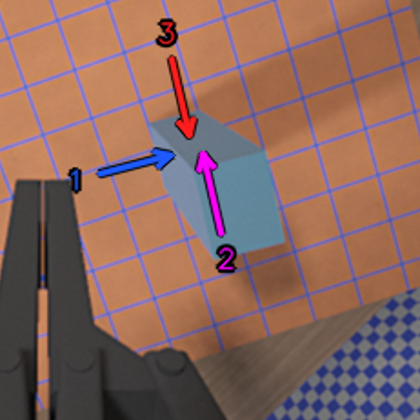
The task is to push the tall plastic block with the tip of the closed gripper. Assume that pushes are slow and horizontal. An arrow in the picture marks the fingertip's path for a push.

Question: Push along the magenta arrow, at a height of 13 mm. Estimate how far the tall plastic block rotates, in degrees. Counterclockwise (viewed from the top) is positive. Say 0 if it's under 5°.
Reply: 19
